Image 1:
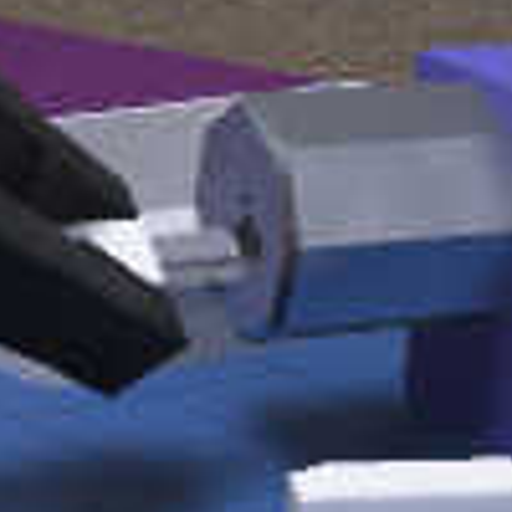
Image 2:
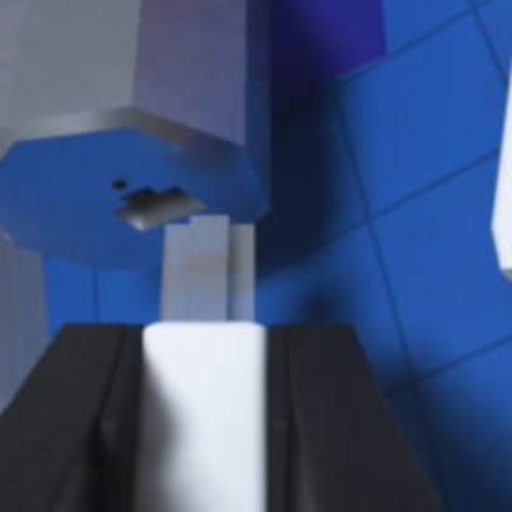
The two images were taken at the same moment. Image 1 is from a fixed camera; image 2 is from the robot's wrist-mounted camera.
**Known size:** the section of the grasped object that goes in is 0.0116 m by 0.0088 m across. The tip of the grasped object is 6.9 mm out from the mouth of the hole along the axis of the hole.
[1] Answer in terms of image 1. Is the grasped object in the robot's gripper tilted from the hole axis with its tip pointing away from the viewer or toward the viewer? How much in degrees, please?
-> 0°
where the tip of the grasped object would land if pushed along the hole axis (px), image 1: (269, 262)
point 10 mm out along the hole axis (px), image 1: (192, 252)
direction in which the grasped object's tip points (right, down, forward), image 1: [0.88, -0.09, 0.46]
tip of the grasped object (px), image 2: (210, 235)
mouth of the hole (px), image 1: (247, 248)
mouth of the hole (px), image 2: (158, 209)
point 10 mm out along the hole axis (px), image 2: (154, 273)
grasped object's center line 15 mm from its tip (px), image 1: (145, 273)
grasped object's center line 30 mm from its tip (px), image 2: (203, 463)
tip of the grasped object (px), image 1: (231, 266)
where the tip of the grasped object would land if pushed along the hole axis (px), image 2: (212, 191)
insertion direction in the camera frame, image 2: [0.00, -0.79, 0.62]
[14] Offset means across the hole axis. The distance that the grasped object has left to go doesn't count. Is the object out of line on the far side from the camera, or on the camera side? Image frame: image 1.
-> On the camera side, 8.7 mm.
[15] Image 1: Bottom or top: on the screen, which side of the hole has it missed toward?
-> bottom
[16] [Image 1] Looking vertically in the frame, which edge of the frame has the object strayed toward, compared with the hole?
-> The bottom edge
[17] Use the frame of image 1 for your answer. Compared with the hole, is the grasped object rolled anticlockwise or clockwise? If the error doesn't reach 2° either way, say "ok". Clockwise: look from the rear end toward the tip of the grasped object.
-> clockwise
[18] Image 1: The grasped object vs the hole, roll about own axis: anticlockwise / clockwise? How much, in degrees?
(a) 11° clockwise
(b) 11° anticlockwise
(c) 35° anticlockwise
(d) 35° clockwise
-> d
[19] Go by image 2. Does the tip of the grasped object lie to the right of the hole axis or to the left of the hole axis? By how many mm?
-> right, 7.3 mm
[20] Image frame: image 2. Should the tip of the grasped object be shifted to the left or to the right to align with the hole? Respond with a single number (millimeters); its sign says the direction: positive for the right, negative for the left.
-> -7.3
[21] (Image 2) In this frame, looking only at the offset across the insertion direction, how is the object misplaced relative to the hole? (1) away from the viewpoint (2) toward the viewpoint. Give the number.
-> 2
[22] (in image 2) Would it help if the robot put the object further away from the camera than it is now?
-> Yes
